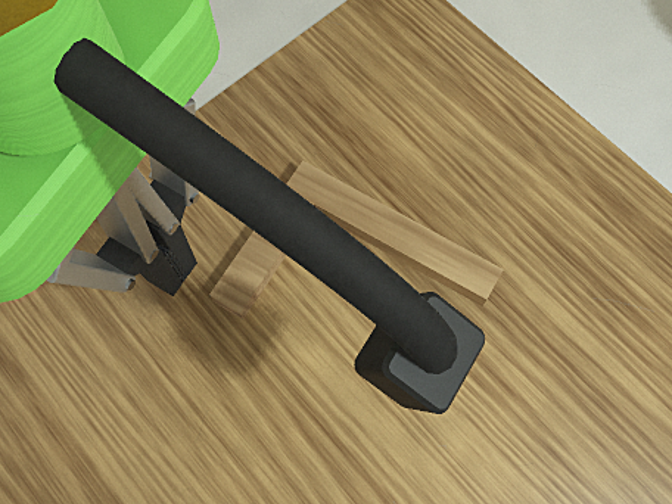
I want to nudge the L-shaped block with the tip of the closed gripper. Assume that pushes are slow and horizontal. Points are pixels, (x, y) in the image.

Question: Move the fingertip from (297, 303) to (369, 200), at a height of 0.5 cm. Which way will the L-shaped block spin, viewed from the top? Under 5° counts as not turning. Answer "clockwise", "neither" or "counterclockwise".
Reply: neither
